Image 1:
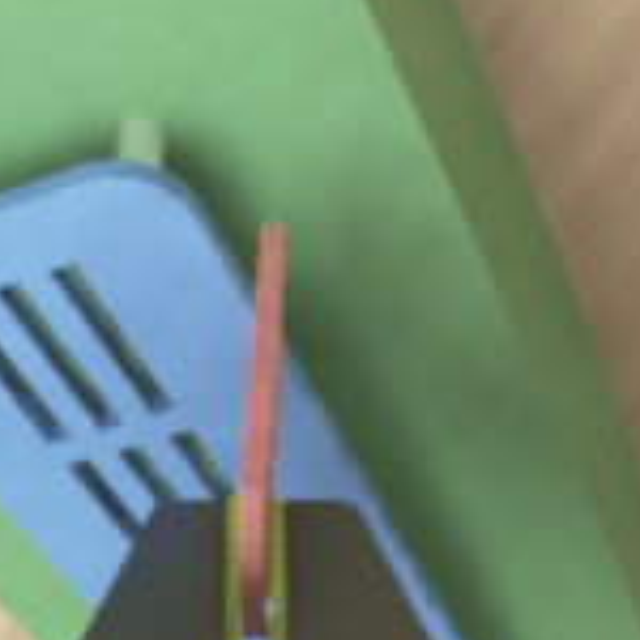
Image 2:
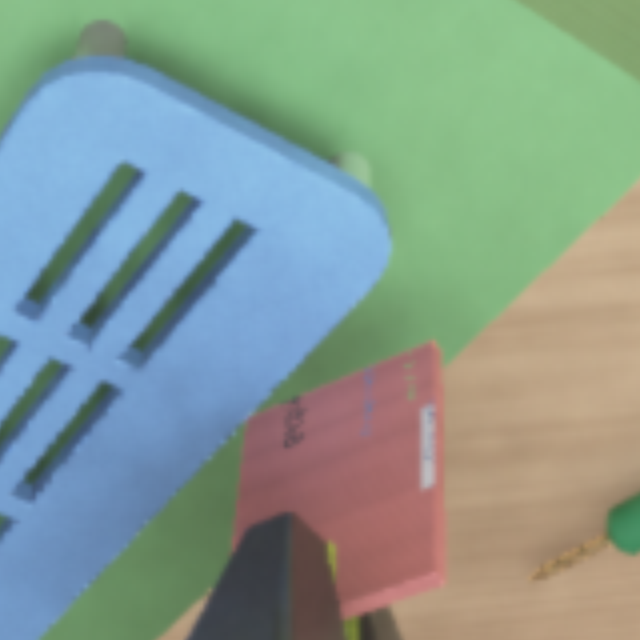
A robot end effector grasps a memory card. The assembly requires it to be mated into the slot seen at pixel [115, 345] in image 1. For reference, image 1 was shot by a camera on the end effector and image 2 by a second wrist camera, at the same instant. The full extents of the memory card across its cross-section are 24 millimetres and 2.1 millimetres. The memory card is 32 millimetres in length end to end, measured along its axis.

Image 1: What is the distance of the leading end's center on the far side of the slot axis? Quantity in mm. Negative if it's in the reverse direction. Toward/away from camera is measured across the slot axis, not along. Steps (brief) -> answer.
Image 1: leading end at (271, 310), slot at (115, 345)
Image 2: leading end at (342, 384), slot at (185, 299)
Let g be the gap along the axis, d the offset away from image 1's camera, and s the offset to the right in image 1
s ≈ 16.2 mm
In image 1 it looks -5.0 mm out along the axis: 0.73 g + 0.69 d - 0.04 s = -5.0
In image 2 it looks 17.9 mm across the axis (right is positive): -0.81 d + 0.58 s = 17.9
Solving: g = 4.0 mm, d = -10.5 mm
Answer: -10.5

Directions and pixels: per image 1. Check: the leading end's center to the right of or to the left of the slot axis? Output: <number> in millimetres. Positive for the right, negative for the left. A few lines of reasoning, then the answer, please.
Leading end at (271, 310), slot at (115, 345)
Gap along the axis ≈ 3.9 mm
Pushed straight in, it lands at (271, 283)
Its miss has a component of 153.3 px to the right
Scale that way ≈ 9.44 px/mm
Offset = 153.3 / 9.44 = 16.2 mm
Answer: +16.2

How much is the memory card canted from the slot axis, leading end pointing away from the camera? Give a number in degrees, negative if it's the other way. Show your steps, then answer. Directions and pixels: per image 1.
Leading end at (271, 310)
30 mm back along its center line: (254, 553)
If it were straight, that would be at (272, 547)
The difference has a component of 6.6 px further from the camera
At about 6.62 px/mm, that's 6.6 / 6.62 = 1.0 mm
Its tail end leans asin(1.0 / 30) = 2° that way, so its leading end points nearer to the camera
Answer: -2

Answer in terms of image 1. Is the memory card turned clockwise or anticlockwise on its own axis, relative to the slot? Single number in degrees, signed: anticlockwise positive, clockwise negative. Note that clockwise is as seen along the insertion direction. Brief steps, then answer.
Across its leading end, its midline runs from (261, 309) to (282, 310)
Matched to the slot, that would run from (262, 312) to (281, 307)
So it's rolled about 23° clockwise
Answer: -23

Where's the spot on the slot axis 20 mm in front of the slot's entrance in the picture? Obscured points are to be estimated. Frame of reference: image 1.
(102, 490)

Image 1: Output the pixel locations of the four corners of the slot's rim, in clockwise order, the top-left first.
(49, 273), (73, 265), (176, 411), (154, 417)

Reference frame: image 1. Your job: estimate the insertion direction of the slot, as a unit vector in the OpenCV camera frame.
[0.01, -0.72, 0.69]

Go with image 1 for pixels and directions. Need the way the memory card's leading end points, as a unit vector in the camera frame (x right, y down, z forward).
[0.06, -0.74, 0.67]

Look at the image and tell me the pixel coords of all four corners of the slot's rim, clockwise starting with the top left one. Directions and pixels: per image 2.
(235, 219), (258, 231), (140, 372), (118, 362)

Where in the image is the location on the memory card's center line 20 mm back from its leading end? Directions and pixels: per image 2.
(334, 523)

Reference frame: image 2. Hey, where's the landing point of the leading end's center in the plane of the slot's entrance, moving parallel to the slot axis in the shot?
(341, 360)

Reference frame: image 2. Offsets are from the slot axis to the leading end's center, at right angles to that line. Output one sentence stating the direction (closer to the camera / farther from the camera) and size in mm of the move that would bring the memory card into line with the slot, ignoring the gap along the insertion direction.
Move it 8.5 mm closer to the camera.
